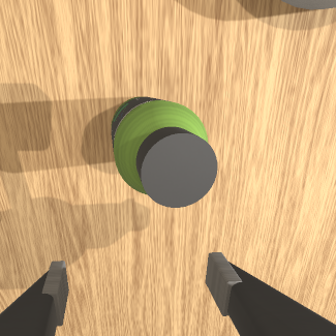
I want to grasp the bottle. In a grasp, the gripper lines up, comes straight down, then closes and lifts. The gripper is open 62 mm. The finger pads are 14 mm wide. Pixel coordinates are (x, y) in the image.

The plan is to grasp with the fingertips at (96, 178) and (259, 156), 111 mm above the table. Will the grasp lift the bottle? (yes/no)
yes
